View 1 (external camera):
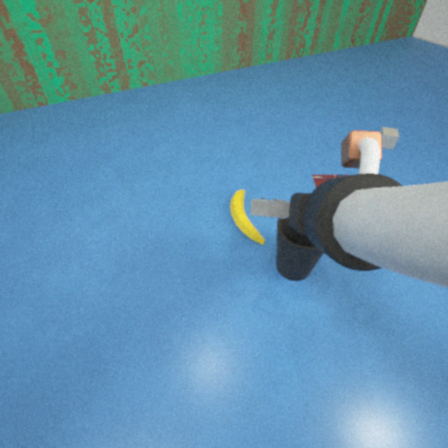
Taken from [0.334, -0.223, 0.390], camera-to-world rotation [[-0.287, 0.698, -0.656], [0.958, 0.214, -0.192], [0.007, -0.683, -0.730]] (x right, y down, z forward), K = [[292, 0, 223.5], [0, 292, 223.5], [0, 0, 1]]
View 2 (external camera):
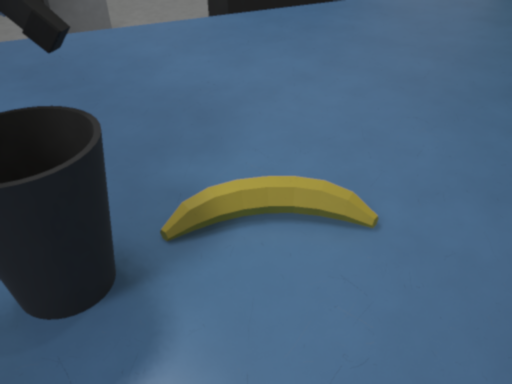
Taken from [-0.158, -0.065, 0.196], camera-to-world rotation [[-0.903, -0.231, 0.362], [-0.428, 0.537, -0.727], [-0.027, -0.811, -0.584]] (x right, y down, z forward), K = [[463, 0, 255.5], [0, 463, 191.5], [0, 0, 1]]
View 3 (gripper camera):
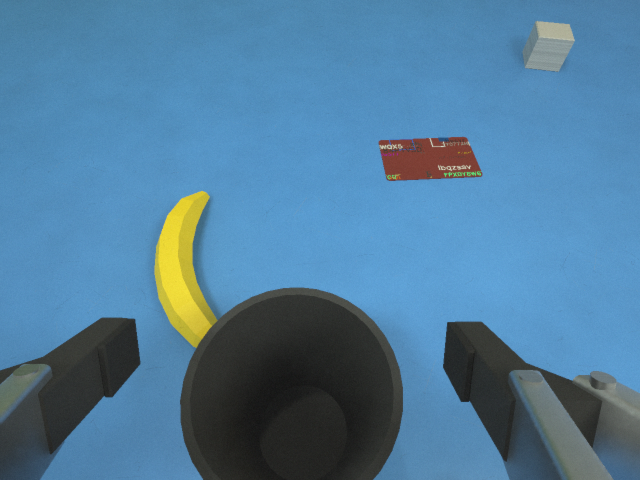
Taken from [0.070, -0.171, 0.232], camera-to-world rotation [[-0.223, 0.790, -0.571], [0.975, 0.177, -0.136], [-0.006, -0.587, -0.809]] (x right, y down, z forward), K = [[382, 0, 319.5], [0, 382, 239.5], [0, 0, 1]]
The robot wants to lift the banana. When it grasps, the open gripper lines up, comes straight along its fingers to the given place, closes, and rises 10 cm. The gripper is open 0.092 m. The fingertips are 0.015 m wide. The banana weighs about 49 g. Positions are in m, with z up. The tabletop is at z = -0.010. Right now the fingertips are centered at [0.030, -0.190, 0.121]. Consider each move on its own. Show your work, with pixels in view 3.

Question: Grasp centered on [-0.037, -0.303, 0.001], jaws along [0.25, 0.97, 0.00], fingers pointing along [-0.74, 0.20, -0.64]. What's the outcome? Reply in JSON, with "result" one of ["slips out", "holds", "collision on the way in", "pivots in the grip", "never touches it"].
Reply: Open fingertips: [122, 254] and [226, 308]
Their height above the table: 0.011 m
Way in: a finger hits the banana at [206, 328].
Answer: {"result": "collision on the way in"}

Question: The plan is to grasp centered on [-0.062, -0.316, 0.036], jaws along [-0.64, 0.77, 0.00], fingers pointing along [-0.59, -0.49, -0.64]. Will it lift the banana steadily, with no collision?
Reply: Open fingertips: [80, 243] and [220, 194]
Their height above the table: 0.046 m
Way in: clear.
Between the pads: nothing. They close 0.022 m to the side of it.
Answer: No.

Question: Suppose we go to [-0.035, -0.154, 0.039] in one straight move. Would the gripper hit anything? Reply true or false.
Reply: Path of the gripper's tip: [290, 342] to [393, 300]
Height above the table: 0.131 m to 0.049 m
After 0.037 m, a finger hits the cup at [213, 338].
Answer: true
